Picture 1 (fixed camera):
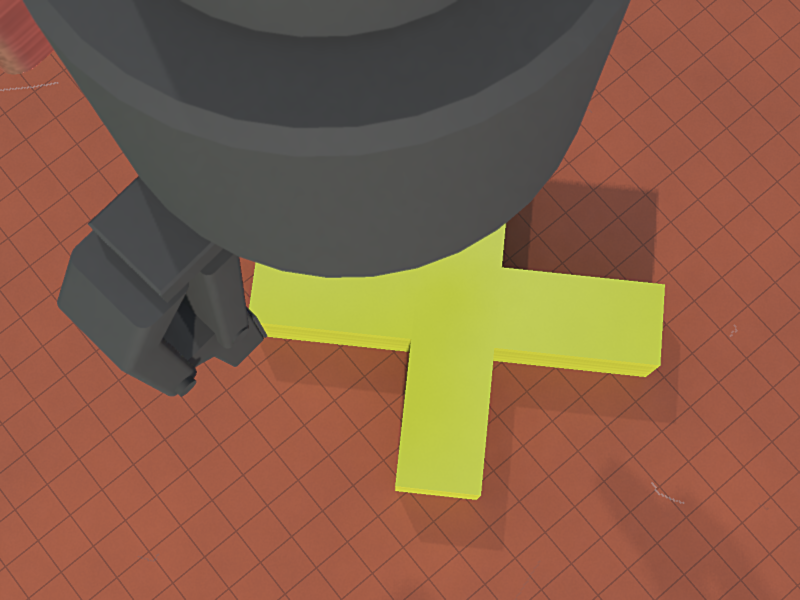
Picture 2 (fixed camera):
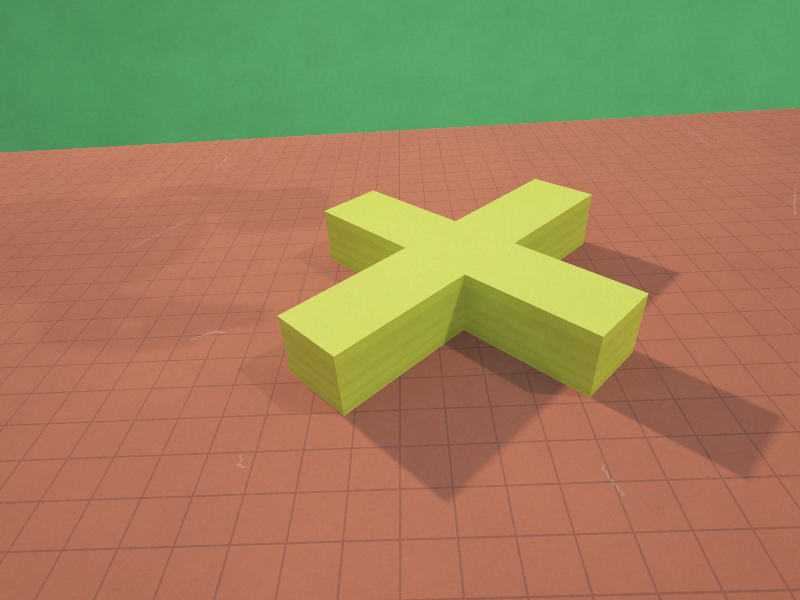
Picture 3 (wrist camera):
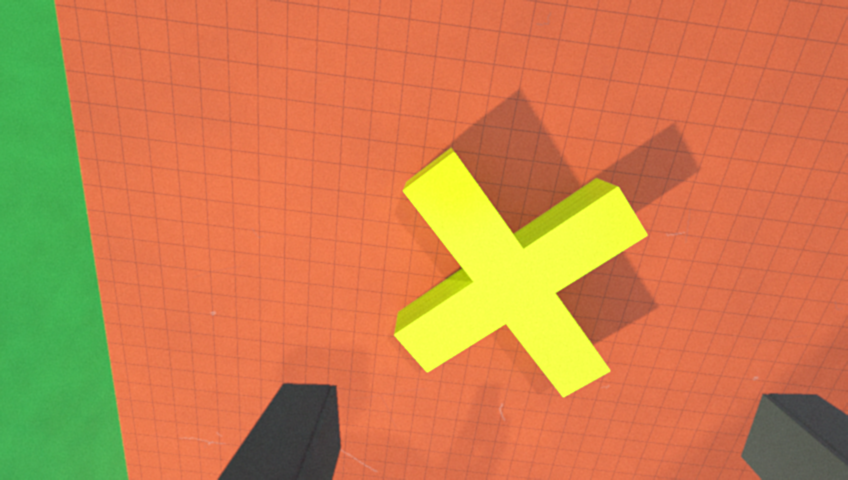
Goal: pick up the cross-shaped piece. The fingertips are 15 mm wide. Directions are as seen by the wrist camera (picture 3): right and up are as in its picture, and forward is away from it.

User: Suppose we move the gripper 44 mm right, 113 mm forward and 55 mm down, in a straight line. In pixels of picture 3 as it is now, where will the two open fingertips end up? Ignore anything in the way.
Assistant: (479, 422) and (643, 425)

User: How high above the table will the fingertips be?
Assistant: 38 mm

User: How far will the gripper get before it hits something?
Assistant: All the way
